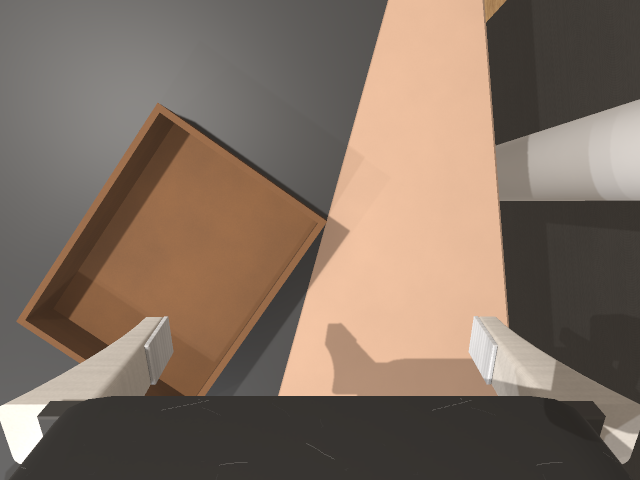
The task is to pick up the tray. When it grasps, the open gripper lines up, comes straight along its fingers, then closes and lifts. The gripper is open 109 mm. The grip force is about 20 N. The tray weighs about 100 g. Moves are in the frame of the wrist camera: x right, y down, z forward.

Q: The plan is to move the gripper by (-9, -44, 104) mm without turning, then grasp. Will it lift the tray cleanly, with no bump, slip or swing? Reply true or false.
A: true

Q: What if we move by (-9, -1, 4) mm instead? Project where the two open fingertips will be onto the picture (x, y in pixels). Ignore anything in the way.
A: (150, 330) and (442, 329)
